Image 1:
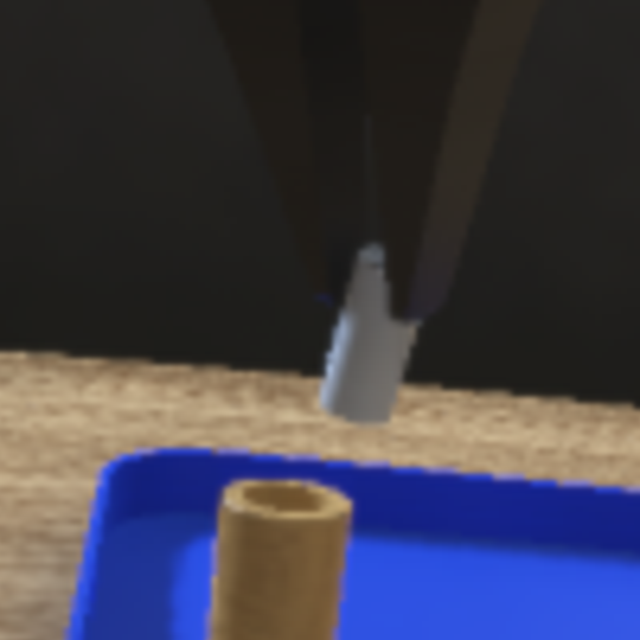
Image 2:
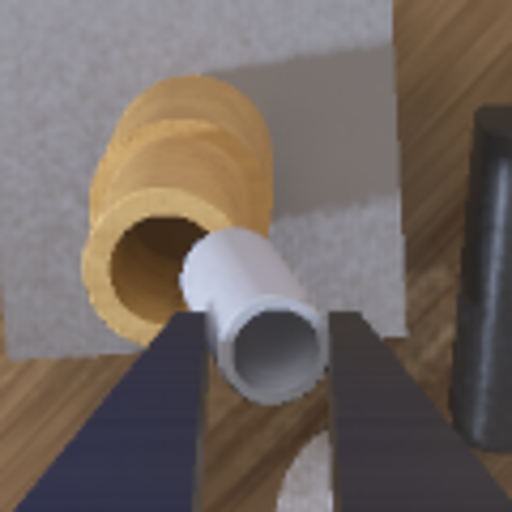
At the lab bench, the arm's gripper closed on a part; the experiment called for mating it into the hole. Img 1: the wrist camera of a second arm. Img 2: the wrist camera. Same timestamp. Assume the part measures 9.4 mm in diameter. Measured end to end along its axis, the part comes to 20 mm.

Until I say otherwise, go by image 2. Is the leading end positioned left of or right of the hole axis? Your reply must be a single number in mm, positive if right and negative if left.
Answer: +6
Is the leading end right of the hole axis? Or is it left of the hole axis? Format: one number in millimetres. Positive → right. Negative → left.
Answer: +6
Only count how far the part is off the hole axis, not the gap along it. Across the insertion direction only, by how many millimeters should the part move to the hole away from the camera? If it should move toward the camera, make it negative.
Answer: +4 mm
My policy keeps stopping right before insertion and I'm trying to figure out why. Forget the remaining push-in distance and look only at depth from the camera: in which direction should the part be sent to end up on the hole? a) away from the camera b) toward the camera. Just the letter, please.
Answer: a
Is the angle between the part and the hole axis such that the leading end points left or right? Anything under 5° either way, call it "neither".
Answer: Left
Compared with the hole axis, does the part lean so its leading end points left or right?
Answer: Left
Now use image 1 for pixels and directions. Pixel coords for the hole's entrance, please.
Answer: [286, 498]
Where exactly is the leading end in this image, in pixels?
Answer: [354, 409]
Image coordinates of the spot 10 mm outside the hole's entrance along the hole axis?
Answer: [294, 423]
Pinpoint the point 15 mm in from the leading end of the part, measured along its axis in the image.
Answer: [385, 300]
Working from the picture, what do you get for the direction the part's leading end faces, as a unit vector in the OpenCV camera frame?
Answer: [-0.24, 0.84, 0.48]
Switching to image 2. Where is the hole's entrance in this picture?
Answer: [166, 270]
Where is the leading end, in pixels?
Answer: [232, 277]
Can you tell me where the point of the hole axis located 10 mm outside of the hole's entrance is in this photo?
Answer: [160, 301]
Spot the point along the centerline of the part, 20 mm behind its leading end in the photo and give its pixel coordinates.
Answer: [275, 349]
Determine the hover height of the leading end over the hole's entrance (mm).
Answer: 13 mm
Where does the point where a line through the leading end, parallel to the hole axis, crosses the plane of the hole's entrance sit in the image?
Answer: [235, 238]
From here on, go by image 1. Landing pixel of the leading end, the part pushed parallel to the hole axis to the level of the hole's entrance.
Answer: [342, 509]
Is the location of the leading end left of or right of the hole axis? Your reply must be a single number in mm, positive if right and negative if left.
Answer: +7
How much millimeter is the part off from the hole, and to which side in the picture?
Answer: 7 mm to the right
